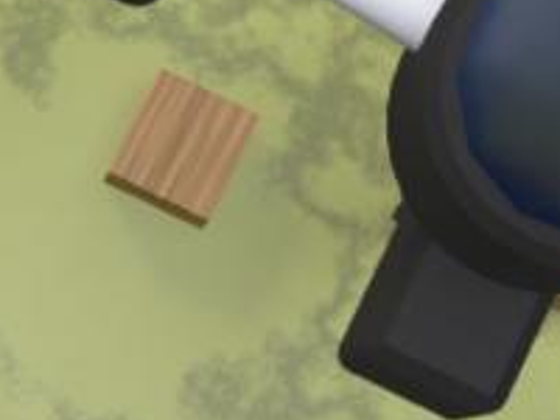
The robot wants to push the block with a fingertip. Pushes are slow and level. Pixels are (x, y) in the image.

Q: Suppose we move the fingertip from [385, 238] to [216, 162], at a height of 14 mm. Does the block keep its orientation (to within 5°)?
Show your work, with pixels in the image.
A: In the image, it goes mostly left.
The center of mass is at [180, 149].
The push's line passes through the center of mass.
Pushing left, through the center of mass, slides it with almost no turn.
Answer: Yes
